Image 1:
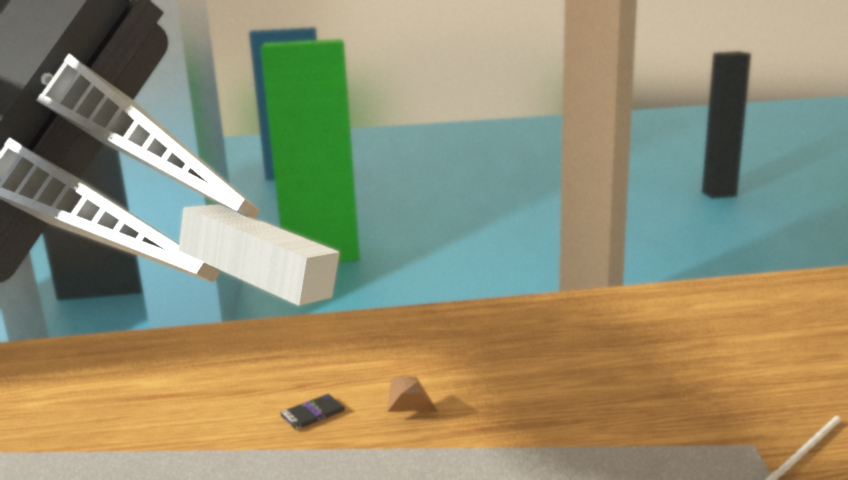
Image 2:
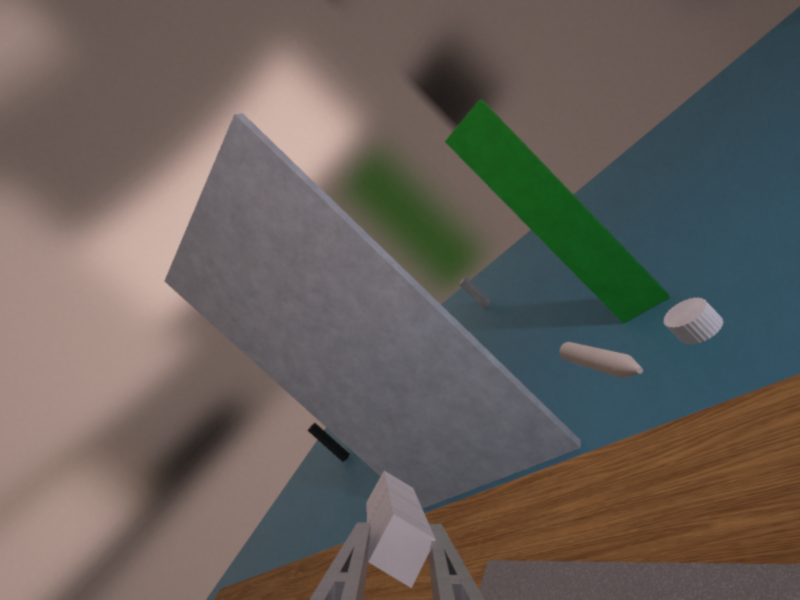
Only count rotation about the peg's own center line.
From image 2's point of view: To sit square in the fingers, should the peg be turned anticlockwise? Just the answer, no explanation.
Yes
